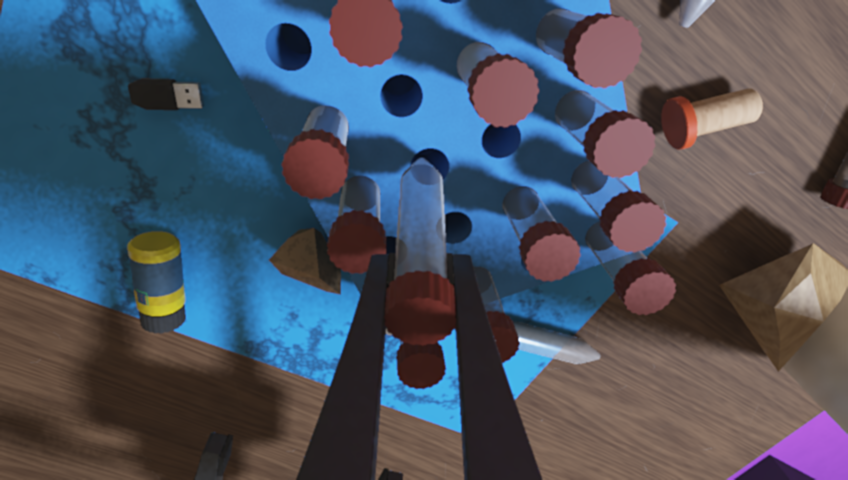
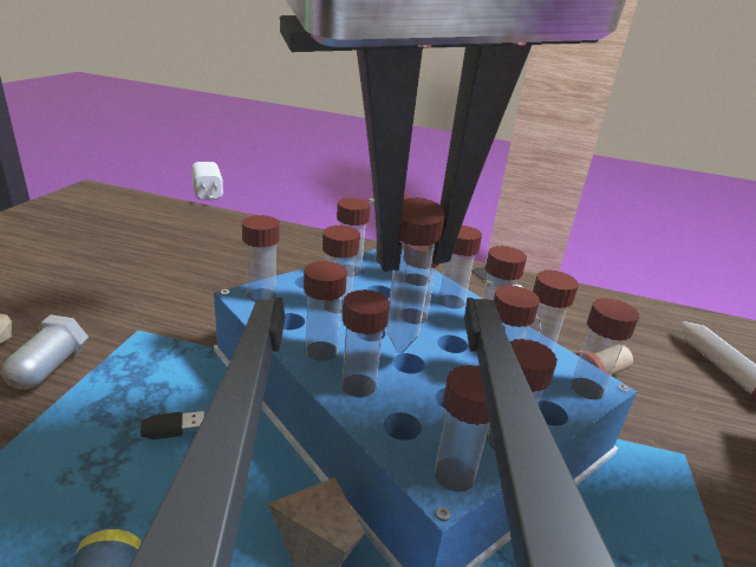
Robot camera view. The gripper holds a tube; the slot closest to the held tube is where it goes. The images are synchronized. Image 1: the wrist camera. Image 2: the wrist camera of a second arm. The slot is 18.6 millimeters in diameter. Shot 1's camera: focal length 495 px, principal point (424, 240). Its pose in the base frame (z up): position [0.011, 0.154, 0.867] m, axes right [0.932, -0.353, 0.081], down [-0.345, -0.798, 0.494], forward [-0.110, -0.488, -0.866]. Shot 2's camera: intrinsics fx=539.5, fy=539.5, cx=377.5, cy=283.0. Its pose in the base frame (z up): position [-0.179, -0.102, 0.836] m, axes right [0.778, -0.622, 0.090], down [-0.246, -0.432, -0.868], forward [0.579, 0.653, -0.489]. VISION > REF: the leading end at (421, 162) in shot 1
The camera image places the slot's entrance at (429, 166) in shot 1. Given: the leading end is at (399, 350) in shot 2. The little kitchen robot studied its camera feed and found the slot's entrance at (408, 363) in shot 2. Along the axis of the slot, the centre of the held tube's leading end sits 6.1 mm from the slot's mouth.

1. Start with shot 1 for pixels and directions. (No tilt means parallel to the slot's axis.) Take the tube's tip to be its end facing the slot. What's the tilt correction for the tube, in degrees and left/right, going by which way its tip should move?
7° left
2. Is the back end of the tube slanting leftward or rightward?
It slants leftward.
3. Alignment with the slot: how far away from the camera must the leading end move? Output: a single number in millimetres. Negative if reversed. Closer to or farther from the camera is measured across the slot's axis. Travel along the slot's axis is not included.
5.5
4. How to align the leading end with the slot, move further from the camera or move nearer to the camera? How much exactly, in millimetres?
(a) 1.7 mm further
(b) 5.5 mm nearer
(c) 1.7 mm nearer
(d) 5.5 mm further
d
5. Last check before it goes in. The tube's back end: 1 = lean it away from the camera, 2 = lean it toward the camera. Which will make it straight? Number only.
2
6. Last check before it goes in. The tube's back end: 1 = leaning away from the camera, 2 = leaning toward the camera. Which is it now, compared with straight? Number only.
1
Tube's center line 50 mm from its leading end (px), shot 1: (421, 232)
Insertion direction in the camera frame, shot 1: [-0.08, -0.49, 0.87]
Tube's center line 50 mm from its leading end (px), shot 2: (409, 283)
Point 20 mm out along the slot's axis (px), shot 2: (413, 334)
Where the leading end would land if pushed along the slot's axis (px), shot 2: (398, 359)
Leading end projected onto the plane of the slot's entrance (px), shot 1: (420, 157)
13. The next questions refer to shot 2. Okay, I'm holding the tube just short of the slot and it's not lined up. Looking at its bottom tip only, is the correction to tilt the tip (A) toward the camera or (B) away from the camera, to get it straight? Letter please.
A
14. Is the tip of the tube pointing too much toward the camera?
No
